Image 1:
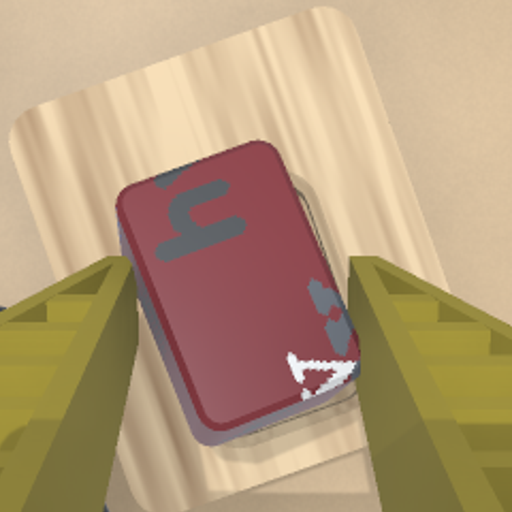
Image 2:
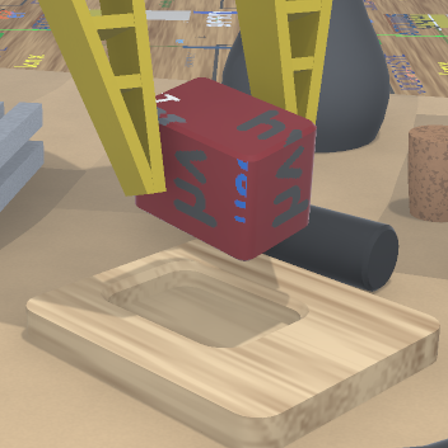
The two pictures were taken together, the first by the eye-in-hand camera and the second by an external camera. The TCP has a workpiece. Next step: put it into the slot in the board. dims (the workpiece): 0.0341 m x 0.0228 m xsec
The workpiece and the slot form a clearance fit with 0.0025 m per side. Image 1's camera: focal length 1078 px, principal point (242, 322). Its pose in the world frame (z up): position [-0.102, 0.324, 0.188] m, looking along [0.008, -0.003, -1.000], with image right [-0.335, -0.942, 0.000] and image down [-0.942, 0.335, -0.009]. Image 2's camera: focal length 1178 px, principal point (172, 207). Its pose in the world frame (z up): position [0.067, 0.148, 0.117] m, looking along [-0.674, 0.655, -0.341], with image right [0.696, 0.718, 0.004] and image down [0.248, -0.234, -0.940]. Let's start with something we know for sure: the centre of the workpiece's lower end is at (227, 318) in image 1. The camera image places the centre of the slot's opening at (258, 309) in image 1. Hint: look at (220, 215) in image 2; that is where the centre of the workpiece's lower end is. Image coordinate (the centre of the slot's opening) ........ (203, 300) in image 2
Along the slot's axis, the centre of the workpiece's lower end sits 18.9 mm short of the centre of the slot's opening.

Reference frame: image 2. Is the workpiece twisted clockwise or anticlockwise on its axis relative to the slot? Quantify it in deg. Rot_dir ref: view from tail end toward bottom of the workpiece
2° anticlockwise
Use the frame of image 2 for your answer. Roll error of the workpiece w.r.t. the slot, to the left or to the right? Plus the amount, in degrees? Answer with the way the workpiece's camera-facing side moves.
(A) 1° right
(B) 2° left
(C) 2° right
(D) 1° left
C
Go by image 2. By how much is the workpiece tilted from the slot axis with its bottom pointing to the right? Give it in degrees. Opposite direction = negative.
-1
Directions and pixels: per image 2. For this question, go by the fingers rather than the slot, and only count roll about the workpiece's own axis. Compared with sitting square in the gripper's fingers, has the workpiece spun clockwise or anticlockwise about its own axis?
Anticlockwise
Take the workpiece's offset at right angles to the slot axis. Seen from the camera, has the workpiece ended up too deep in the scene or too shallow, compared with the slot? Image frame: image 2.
Too deep
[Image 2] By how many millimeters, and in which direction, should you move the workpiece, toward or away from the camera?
3.9 mm toward the camera
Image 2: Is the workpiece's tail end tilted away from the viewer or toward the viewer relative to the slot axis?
Toward
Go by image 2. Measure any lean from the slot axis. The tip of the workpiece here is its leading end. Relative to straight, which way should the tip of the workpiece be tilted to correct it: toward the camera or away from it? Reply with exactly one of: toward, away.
toward
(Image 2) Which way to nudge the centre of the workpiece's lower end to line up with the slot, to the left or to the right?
Left
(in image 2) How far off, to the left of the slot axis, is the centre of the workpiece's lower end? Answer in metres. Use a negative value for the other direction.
-0.0035
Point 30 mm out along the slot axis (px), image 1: (261, 304)
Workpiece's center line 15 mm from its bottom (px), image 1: (235, 297)
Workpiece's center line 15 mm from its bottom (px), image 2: (222, 156)
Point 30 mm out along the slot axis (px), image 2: (205, 172)
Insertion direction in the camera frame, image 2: [0.00, 0.94, 0.34]
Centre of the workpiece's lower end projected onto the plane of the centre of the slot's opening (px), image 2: (219, 294)
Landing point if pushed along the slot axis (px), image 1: (229, 320)
